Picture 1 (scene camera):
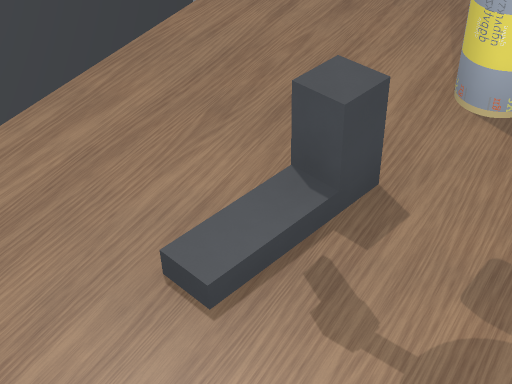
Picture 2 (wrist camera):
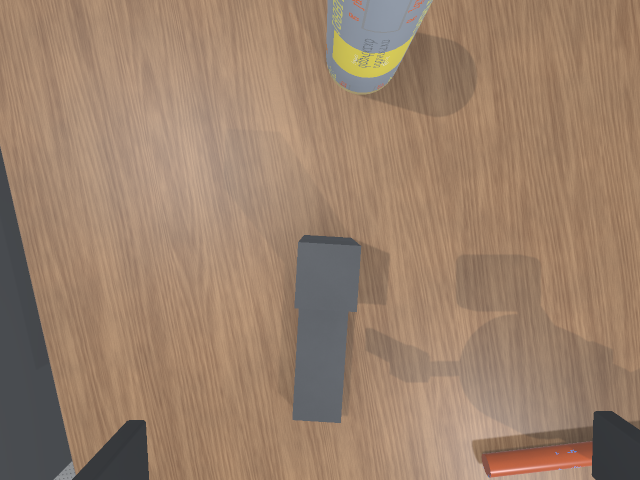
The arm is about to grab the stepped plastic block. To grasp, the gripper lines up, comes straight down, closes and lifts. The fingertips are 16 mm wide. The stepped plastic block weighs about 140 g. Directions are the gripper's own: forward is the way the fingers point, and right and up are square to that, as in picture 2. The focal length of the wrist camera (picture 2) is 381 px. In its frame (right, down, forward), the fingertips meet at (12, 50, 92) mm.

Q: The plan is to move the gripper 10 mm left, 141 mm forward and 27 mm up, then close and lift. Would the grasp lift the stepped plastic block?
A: Yes
